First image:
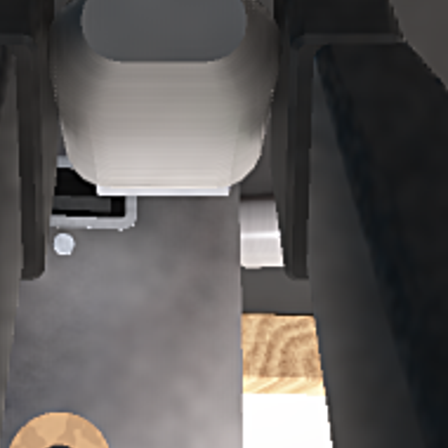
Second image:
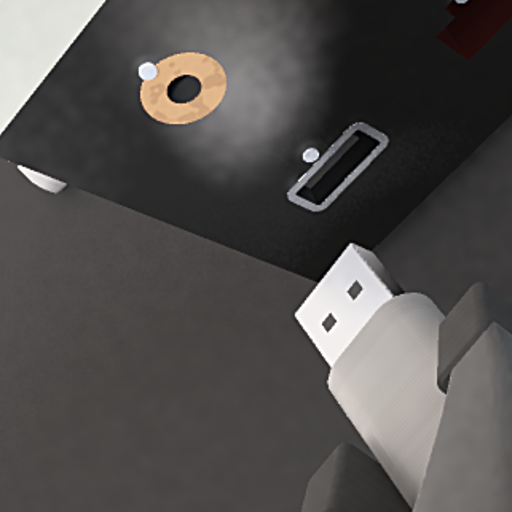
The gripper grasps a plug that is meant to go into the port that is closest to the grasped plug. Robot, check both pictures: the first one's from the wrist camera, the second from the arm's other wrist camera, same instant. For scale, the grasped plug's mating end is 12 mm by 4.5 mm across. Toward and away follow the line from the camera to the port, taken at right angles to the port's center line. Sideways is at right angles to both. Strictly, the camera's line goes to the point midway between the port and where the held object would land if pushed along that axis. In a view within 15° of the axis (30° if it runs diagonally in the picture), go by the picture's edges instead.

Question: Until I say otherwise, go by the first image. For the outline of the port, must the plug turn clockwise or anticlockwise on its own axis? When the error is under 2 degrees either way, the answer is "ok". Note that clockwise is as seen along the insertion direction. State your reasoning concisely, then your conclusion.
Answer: Across its tip, its midline runs from (97, 172) to (229, 172)
Matched to the port, that would run from (97, 172) to (229, 172)
So it's rolled about 0°
So: ok
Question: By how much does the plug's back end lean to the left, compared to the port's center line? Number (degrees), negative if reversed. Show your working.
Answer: Tip at (163, 172)
30 mm back along its center line: (163, 77)
If it were straight, that would be at (228, 76)
The difference has a component of 55.7 px to the left
At about 13.41 px/mm, that's 55.7 / 13.41 = 4.2 mm
Its back end leans asin(4.2 / 30) = 8° that way, so its tip points to the right
So: 8
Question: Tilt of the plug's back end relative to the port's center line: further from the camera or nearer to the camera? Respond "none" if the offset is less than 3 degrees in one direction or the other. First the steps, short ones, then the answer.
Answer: Tip at (163, 172)
30 mm back along its center line: (163, 77)
If it were straight, that would be at (228, 76)
The difference has a component of 32.5 px nearer to the camera
At about 12.56 px/mm, that's 32.5 / 12.56 = 2.6 mm
Its back end leans asin(2.6 / 30) = 5° that way, so its tip points further from the camera
So: Nearer
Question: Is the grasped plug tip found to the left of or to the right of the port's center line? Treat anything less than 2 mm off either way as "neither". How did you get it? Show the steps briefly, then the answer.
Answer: Tip at (163, 172), port at (64, 191)
Gap along the axis ≈ 14.7 mm
Pushed straight in, it lands at (138, 208)
Its miss has a component of 72.5 px to the right
Scale that way ≈ 10.11 px/mm
Offset = 72.5 / 10.11 = 7.2 mm
So: Right
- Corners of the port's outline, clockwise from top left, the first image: (2, 165), (126, 170), (126, 218), (0, 213)
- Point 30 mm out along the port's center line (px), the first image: (104, 108)
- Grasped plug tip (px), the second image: (333, 283)
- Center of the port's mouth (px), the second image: (337, 168)
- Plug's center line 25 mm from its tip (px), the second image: (433, 416)
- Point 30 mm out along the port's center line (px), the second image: (429, 338)
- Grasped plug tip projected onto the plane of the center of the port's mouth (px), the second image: (293, 203)
